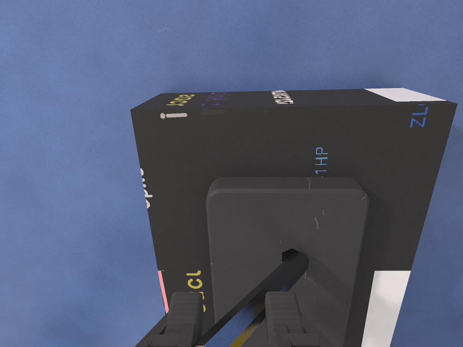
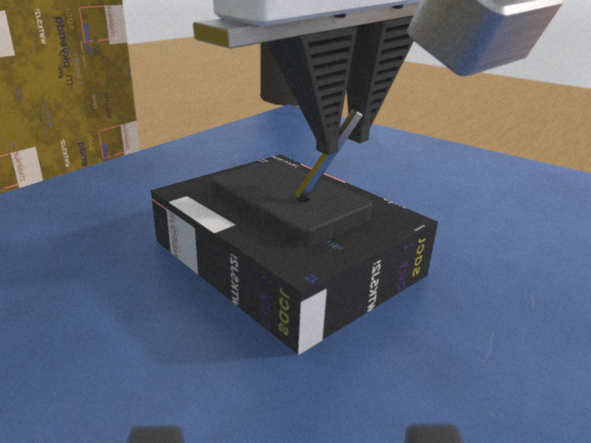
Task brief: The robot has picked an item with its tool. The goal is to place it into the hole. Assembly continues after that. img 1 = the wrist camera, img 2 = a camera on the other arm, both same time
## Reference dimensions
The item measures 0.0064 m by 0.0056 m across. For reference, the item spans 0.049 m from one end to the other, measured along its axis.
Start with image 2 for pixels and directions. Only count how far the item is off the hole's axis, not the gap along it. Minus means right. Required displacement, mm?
-2 mm
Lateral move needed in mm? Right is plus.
2 mm
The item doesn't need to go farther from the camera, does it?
Yes, it does.
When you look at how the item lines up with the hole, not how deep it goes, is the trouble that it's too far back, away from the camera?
No
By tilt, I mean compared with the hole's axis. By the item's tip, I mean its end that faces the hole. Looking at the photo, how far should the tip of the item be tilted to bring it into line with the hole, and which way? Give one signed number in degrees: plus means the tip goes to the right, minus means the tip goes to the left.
31°
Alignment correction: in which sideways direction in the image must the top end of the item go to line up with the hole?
Left
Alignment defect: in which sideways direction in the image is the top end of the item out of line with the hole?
Right
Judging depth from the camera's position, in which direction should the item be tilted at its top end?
Toward the camera's position
